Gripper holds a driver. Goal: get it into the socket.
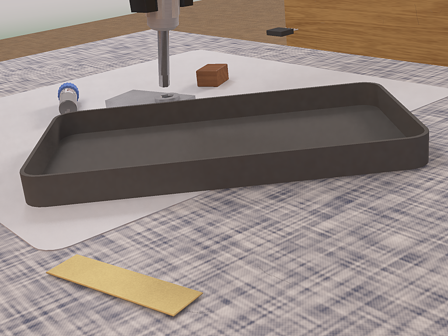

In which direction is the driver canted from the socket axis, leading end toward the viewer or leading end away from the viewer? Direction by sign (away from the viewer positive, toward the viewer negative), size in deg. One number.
4
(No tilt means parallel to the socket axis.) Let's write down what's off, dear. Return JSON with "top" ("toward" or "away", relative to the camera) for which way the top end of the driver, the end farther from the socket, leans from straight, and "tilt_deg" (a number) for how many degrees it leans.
{"top": "toward", "tilt_deg": 4}
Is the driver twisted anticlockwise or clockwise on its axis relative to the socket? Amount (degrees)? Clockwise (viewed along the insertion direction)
Can't tell exactly from this view: probably between 23 degrees clockwise and 20 degrees anticlockwise. I'd look again from closer, or from another side.
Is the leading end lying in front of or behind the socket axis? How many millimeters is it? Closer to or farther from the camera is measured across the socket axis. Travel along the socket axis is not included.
Can't tell exactly from this view: probably between 4 mm in front and 10 mm behind. I'd look again from closer, or from another side.
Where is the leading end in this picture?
(164, 86)
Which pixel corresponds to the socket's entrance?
(166, 96)
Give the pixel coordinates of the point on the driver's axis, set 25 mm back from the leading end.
(163, 55)
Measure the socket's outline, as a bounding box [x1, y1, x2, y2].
[161, 94, 172, 97]
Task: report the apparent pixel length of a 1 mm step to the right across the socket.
1.3
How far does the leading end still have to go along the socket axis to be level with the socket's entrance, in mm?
8 mm
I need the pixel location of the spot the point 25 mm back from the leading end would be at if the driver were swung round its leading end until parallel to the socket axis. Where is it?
(160, 55)
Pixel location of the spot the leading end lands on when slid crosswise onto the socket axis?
(165, 86)
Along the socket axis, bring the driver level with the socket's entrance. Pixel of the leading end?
(165, 95)
